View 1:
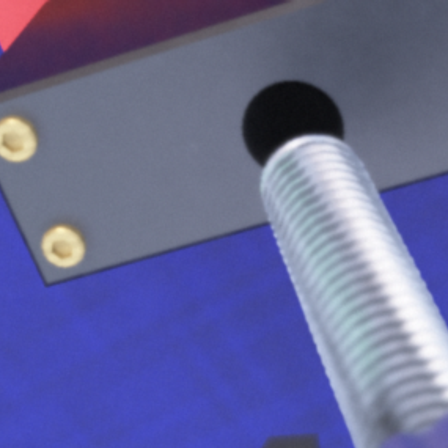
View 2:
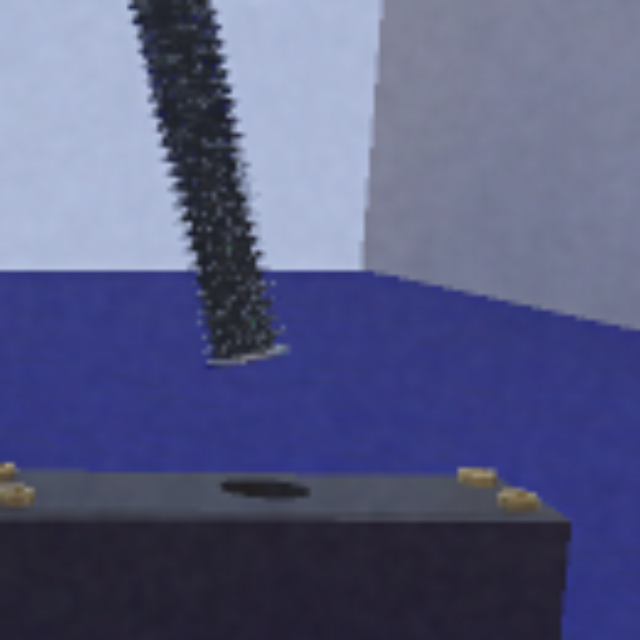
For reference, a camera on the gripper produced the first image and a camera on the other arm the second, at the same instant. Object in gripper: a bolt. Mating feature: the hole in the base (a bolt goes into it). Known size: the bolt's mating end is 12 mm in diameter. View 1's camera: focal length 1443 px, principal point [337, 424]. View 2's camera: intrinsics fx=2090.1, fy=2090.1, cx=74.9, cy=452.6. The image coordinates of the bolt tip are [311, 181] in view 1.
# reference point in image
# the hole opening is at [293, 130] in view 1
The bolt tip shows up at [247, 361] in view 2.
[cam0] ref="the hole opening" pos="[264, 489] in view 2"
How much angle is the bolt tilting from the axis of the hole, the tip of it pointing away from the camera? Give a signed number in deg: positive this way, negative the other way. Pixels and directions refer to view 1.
-2
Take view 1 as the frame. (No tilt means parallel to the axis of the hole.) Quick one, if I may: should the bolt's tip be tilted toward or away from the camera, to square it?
Away
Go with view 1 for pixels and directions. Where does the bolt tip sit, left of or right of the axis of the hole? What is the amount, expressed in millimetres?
right, 3 mm
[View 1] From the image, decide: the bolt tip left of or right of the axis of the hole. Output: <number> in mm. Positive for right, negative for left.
+3
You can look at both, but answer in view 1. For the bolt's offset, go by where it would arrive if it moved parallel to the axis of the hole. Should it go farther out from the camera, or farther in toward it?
Farther out from the camera, 1 mm.
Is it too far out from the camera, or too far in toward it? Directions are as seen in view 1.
Too far in toward the camera, 1 mm.
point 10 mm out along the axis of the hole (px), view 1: [285, 160]
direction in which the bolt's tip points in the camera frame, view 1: [-0.22, -0.59, 0.77]
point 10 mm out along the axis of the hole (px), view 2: [269, 417]
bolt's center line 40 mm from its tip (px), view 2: [186, 70]
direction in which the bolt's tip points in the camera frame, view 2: [0.21, 0.98, 0.06]
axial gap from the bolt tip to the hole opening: 18 mm
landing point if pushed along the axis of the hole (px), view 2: [238, 488]
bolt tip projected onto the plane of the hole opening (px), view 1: [321, 125]
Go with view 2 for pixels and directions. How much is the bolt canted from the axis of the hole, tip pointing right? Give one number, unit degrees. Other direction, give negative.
+16
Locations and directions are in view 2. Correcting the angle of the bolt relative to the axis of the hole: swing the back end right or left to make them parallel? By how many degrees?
right, 16°
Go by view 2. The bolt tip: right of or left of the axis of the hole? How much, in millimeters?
left, 4 mm
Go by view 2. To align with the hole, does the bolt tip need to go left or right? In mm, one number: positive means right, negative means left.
+4
